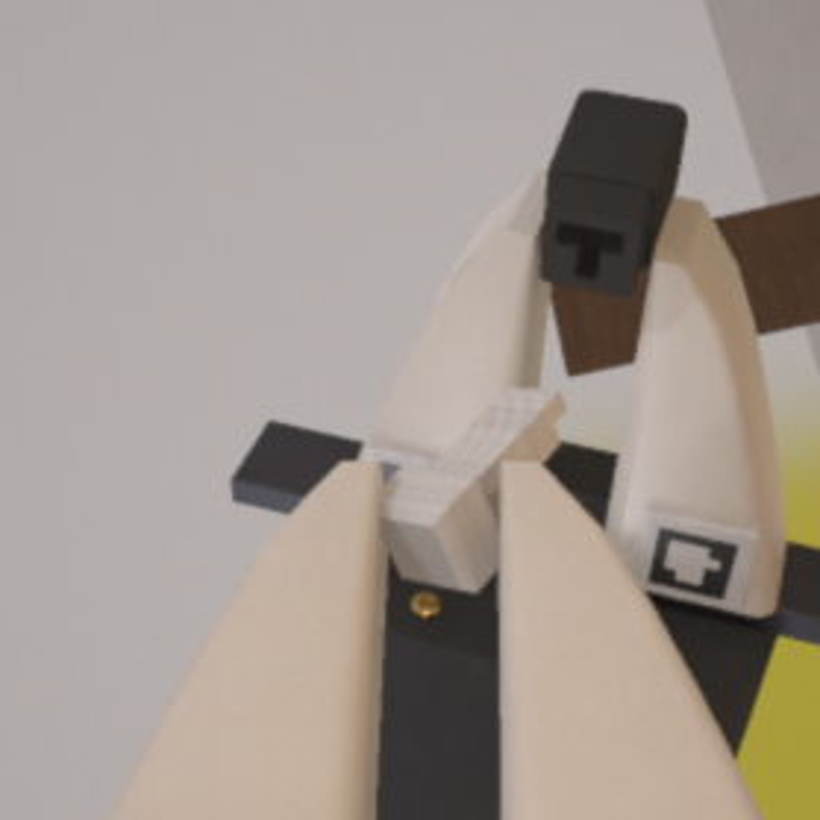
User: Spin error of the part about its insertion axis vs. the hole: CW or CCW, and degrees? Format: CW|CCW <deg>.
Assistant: CCW 26
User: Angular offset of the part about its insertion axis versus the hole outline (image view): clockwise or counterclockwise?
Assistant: counterclockwise
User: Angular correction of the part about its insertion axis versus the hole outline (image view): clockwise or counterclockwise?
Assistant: clockwise
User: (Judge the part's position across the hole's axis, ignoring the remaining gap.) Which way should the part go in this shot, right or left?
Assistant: It should go left.
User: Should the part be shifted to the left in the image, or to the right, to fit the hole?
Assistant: It should be shifted to the left.
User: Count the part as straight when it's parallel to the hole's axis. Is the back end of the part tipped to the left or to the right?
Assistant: left
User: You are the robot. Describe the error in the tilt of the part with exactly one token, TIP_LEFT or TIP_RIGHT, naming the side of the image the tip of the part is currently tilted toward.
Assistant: TIP_RIGHT
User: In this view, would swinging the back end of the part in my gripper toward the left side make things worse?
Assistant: Yes
